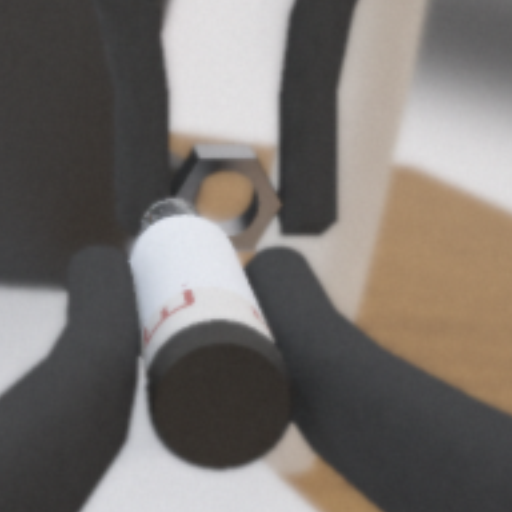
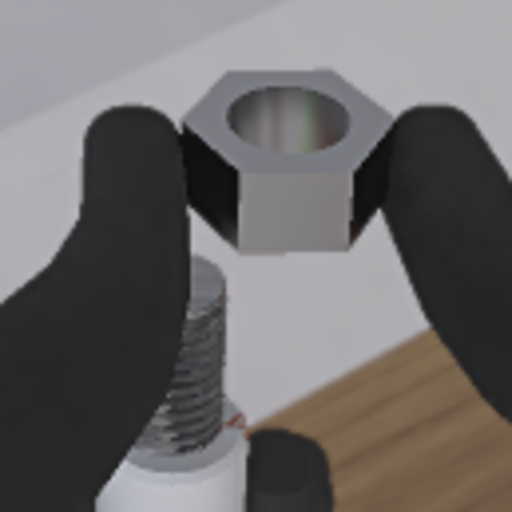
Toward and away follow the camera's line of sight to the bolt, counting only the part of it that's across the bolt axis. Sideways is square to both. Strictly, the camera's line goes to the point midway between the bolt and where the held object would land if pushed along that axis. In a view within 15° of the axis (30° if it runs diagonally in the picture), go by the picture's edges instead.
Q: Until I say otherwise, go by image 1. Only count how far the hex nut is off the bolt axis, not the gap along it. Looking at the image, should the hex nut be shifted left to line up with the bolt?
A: Yes

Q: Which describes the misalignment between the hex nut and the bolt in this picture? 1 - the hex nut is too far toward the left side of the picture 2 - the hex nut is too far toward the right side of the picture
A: 2
